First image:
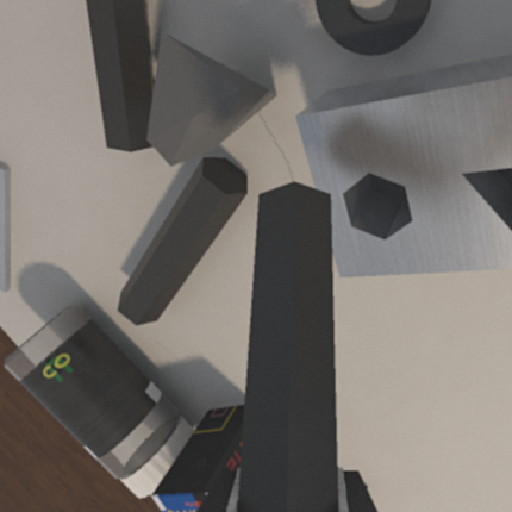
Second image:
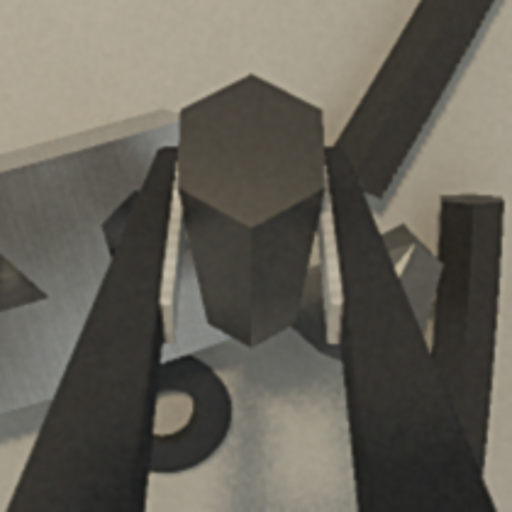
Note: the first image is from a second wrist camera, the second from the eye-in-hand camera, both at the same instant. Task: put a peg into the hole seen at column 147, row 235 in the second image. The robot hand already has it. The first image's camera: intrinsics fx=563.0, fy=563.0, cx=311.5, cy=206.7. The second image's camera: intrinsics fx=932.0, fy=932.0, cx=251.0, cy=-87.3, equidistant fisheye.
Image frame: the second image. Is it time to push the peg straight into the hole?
Not yet. Tilt the peg's back end 17.0° right and 28.1° down in the image, pivoting on its leading end. Roll it 20.5° counterclockwise, as seen from its back end. Move the peg 15 mm left and 10 mm up in the image. Then slide it straight in.
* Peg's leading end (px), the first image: (295, 206)
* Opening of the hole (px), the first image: (377, 207)
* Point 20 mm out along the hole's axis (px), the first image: (359, 240)
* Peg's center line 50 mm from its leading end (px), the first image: (291, 413)
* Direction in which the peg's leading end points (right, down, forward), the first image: [0.00, -0.82, 0.58]
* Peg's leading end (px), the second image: (251, 300)
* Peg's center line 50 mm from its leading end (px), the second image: (251, 228)
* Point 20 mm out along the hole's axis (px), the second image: (170, 254)
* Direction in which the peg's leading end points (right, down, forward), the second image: [0.00, 0.60, 0.80]
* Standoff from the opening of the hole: 25 mm
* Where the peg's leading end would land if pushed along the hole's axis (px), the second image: (214, 272)
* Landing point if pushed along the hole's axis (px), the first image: (326, 169)
